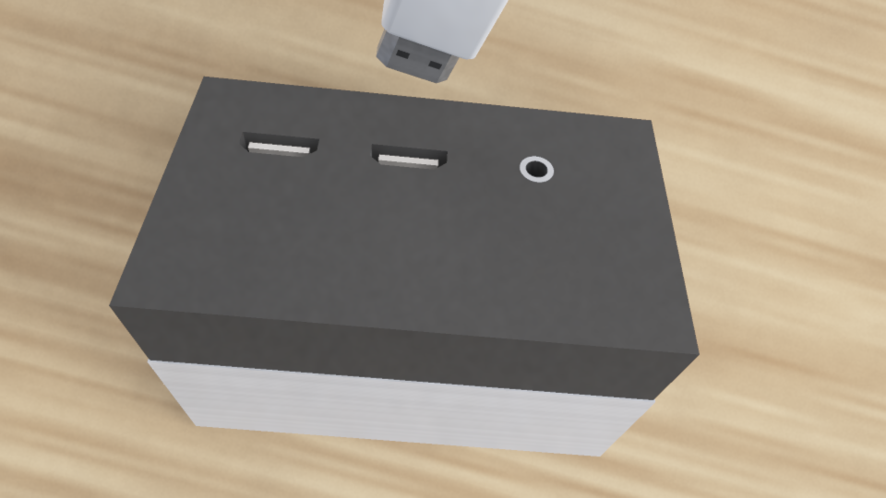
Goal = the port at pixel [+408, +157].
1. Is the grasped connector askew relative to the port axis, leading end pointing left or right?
Left

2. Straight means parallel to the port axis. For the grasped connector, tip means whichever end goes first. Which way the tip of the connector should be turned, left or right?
It should be turned to the right.

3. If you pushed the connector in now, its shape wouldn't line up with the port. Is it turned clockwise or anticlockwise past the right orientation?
It's turned anticlockwise past it.

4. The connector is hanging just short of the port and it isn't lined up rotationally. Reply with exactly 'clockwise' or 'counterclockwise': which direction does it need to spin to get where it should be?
clockwise

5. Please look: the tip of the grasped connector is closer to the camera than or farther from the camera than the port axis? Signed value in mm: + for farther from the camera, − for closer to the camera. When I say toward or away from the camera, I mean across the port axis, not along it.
12.9

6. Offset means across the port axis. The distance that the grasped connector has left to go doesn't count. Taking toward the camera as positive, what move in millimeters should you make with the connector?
12.9 mm

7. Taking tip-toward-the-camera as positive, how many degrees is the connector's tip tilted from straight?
-4 degrees

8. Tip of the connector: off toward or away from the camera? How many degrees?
Away, 4°
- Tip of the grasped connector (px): [411, 67]
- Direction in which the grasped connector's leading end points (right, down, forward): [-0.38, 0.47, 0.80]
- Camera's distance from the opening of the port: 11.7 cm
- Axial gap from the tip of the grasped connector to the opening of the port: 10.4 mm
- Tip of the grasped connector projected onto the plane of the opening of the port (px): [409, 109]
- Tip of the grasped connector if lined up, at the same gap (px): [410, 116]
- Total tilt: 18°
